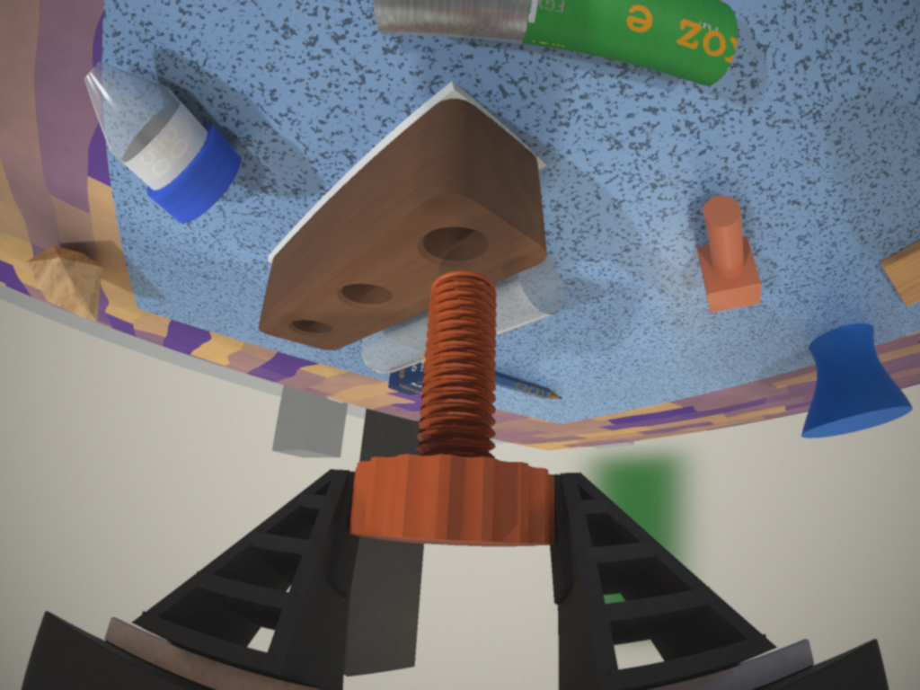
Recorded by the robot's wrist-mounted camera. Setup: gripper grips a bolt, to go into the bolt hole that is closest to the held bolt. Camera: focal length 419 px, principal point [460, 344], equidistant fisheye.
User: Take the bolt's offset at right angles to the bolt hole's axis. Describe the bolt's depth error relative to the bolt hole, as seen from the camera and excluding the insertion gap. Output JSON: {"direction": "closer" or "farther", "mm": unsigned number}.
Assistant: {"direction": "closer", "mm": 2.0}

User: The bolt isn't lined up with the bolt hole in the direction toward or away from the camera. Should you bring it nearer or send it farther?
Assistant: Farther

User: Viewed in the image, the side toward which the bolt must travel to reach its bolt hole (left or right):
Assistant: Left

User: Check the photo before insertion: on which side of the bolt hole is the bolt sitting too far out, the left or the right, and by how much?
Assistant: The right, 2.3 mm

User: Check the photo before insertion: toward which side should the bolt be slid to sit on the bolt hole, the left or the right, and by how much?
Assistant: The left, 2.3 mm

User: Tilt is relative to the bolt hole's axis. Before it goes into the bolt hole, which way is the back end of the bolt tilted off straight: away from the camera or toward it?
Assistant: The back end is tilted 10° toward the camera.

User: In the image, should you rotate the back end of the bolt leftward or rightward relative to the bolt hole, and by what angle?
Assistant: Rightward, 2°
